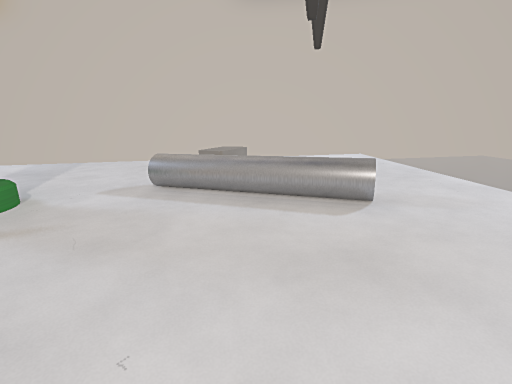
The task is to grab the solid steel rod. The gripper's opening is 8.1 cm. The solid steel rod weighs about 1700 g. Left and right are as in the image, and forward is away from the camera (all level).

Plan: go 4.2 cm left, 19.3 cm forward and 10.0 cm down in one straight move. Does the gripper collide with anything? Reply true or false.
false
